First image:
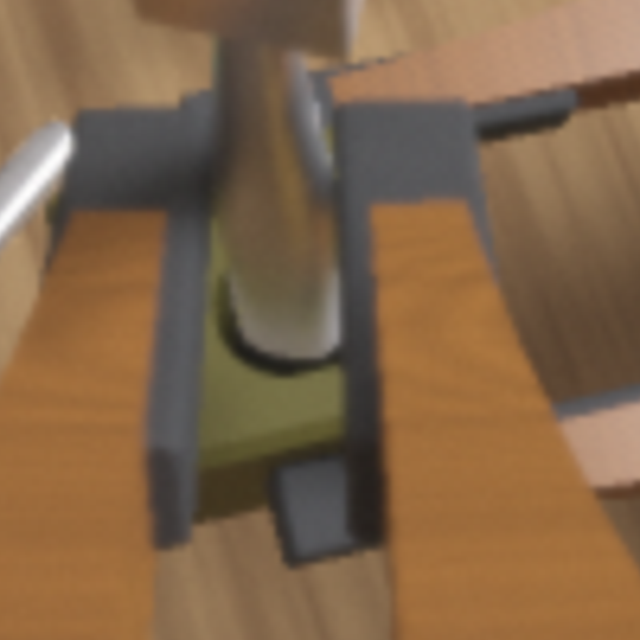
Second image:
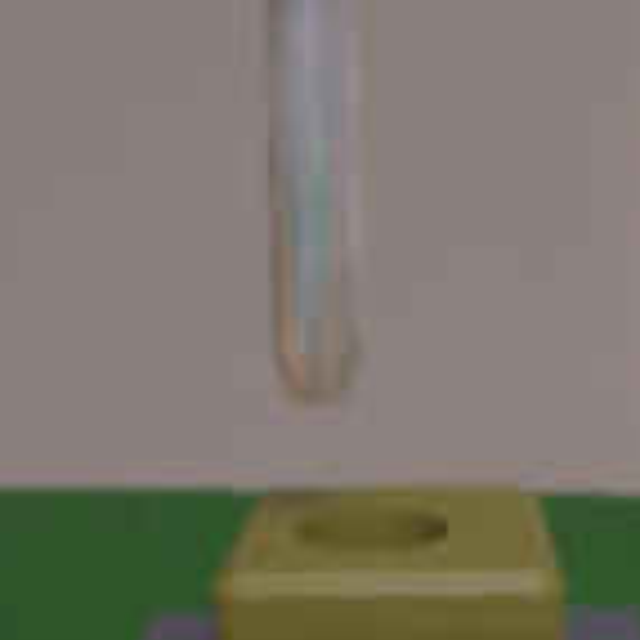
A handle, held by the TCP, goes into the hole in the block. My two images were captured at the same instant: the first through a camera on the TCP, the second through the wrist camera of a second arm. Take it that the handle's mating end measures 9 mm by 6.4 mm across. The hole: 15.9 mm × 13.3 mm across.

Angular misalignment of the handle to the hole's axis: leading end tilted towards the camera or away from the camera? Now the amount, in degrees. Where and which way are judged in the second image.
0 deg
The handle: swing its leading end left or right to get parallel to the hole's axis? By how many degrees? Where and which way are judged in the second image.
0 deg
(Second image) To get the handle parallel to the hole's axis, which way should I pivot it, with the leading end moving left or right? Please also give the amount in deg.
0 deg
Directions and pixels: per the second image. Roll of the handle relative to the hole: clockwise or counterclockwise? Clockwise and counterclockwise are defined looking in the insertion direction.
Clockwise
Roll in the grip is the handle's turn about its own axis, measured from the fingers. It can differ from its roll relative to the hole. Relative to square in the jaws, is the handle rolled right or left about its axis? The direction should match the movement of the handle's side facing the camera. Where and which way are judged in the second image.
Left
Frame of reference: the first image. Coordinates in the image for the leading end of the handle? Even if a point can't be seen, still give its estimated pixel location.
(292, 328)
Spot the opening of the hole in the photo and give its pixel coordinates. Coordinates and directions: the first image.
(299, 301)
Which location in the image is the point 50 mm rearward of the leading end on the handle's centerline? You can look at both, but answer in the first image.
(272, 175)
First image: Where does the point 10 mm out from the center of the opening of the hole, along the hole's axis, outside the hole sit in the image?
(297, 276)
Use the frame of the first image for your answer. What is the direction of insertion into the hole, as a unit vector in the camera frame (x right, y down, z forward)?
[-0.02, 0.35, 0.94]
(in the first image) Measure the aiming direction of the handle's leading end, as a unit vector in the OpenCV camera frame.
[-0.01, 0.34, 0.94]
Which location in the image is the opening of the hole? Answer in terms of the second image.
(372, 529)
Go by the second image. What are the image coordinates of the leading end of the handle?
(319, 400)
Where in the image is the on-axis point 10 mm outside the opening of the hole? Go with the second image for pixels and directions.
(371, 419)
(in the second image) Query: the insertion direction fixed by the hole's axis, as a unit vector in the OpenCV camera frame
[0.00, 0.97, 0.23]
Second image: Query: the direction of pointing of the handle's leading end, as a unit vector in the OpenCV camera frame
[0.01, 0.97, 0.22]
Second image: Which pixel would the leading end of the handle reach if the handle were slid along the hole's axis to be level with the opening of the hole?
(322, 526)
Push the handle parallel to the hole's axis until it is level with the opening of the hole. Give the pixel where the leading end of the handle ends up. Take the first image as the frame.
(295, 354)
